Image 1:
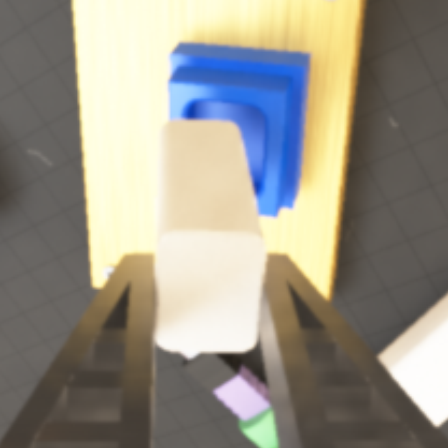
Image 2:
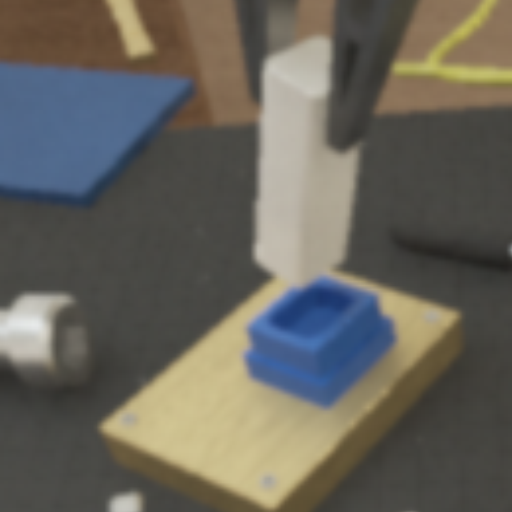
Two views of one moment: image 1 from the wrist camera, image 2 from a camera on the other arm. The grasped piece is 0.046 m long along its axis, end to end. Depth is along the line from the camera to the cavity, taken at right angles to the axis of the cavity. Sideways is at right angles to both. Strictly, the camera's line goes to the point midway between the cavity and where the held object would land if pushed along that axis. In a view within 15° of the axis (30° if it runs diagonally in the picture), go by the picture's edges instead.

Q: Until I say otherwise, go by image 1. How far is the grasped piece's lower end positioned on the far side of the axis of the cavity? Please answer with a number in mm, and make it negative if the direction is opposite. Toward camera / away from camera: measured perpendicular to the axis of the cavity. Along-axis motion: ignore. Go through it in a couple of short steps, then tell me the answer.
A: Image 1: tip at (197, 169), cavity at (223, 152)
Image 2: tip at (300, 258), cavity at (312, 308)
Let g be the gap along the axis, d the offset away from image 1's camera, and s the offset to the right in image 1
s ≈ -2.6 mm
In image 1 it looks 4.8 mm out along the axis: 0.48 g + 0.88 d + 0.01 s = 4.8
In image 2 it looks 11.4 mm out along the axis: 0.83 g - 0.19 d - 0.53 s = 11.4
Solving: g = 11.9 mm, d = -1.0 mm
Final answer: -1.0

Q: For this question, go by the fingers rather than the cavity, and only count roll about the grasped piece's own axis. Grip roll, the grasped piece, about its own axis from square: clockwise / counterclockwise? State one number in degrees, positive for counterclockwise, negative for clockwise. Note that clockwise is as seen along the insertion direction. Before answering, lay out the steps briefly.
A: Across its tip, its midline runs from (160, 168) to (235, 170)
Square in the fingers, that would run from (160, 169) to (235, 169)
So it's rolled about 2° clockwise
Final answer: -2

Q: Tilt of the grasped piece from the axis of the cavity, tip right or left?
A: left

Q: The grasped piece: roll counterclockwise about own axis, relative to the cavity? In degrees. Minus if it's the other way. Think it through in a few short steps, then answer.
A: Across its tip, its midline runs from (160, 168) to (235, 170)
Matched to the cavity, that would run from (160, 169) to (235, 169)
So it's rolled about 2° clockwise
Final answer: -2

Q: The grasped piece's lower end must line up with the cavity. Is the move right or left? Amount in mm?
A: 2.6 mm right

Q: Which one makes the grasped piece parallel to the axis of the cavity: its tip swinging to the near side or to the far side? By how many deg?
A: 12° to the near side

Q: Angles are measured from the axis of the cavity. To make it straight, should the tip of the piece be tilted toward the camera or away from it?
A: The tip should be tilted 12° toward the camera.
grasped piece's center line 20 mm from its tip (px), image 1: (201, 215)
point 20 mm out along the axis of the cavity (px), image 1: (196, 201)
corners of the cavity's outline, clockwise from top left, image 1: (185, 100), (265, 108), (260, 201), (185, 192)
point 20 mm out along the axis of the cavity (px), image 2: (294, 233)
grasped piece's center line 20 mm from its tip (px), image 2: (307, 183)
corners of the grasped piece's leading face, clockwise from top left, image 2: (254, 259), (302, 229), (345, 257), (298, 290)
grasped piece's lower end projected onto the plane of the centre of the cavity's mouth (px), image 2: (310, 302)
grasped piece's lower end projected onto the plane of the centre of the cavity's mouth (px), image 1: (213, 141)

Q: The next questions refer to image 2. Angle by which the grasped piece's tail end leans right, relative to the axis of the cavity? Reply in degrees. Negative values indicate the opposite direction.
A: 15

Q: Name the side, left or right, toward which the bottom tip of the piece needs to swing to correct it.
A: right
